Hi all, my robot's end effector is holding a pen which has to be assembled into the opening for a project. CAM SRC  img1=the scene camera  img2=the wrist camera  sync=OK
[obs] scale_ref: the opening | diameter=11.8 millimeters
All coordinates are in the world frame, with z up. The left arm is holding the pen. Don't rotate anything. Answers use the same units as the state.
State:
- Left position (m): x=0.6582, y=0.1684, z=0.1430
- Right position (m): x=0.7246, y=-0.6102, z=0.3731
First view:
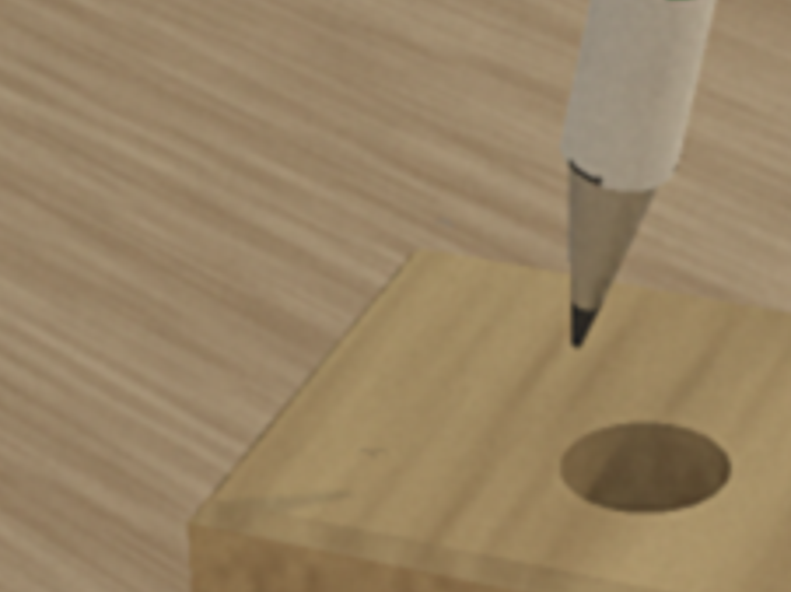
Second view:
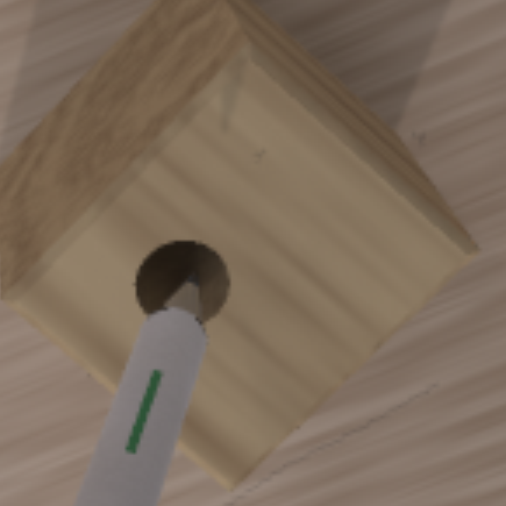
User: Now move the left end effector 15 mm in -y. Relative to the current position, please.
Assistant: x=0.0000, y=-0.0150, z=0.0000
